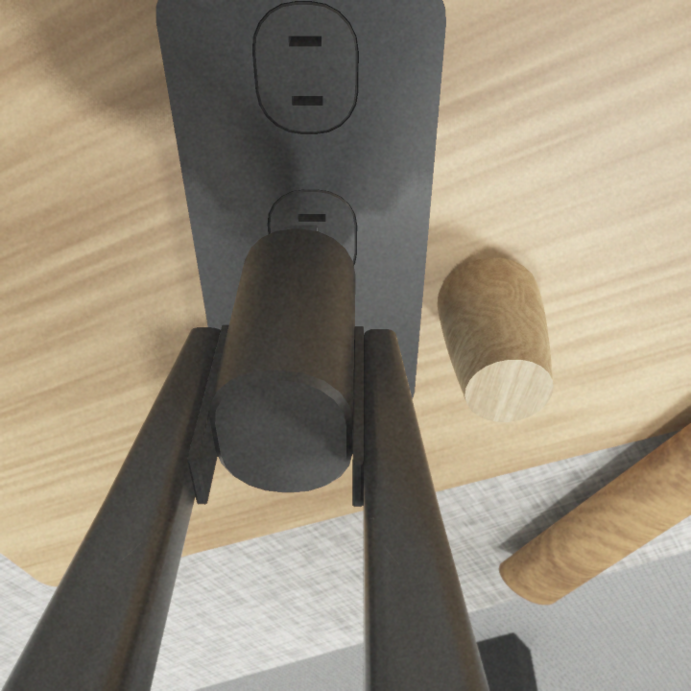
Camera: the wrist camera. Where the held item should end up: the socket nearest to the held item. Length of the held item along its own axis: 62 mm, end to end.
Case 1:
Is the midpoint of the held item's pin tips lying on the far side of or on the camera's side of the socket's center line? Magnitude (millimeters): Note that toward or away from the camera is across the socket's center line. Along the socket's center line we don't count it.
Camera's side, 4 mm
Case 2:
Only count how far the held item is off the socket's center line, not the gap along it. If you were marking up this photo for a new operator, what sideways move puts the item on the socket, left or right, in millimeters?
Right, 2 mm
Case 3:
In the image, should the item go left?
No
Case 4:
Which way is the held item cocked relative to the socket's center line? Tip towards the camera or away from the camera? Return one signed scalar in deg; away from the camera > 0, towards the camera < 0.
0
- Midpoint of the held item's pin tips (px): (305, 249)
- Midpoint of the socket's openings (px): (312, 239)
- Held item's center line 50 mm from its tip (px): (287, 394)
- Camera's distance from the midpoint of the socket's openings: 18.0 cm
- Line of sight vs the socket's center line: 32°
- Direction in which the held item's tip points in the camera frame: [0.02, -0.65, 0.76]
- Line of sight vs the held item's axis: 33°
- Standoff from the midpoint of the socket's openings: 11 mm
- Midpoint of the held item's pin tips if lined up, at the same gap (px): (310, 263)
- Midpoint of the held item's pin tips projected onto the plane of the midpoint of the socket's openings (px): (307, 226)
